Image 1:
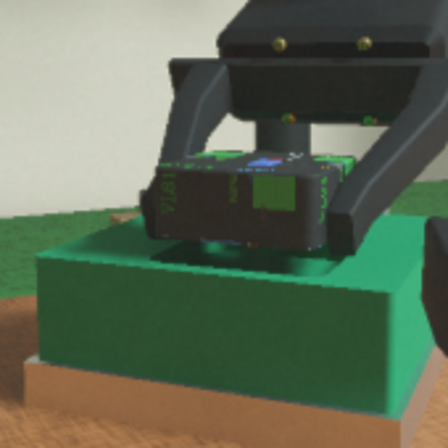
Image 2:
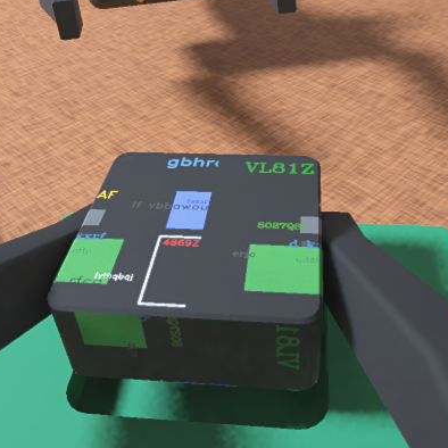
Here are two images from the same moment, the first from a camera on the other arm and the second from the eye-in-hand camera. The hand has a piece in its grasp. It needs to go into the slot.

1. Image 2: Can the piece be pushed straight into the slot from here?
Yes. It's lined up and straight, so push it straight in.
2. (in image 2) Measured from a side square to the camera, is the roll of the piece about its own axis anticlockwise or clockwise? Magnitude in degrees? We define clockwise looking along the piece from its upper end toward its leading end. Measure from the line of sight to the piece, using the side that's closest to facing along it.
clockwise, 13°
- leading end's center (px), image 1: [259, 228]
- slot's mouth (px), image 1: [260, 249]
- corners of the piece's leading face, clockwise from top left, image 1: [153, 237], [215, 210], [355, 220], [314, 251]
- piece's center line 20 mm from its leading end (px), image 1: [259, 167]
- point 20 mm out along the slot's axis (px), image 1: [260, 188]
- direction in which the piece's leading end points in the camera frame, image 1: [0.00, 0.99, 0.12]
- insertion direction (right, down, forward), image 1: [0.00, 0.99, 0.12]
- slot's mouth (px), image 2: [209, 312]
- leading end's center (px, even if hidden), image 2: [208, 288]
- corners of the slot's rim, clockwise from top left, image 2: [127, 230], [324, 237], [329, 432], [57, 411]
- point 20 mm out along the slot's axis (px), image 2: [203, 254]
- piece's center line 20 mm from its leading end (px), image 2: [201, 226]
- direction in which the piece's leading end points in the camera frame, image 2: [0.05, 0.80, 0.59]
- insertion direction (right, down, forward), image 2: [0.05, 0.80, 0.59]
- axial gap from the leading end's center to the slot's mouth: 7 mm
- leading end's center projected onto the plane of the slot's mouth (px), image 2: [210, 308]
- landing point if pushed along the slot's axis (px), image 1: [259, 250]
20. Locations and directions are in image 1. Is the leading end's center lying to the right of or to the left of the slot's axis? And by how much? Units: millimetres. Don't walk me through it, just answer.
0 mm
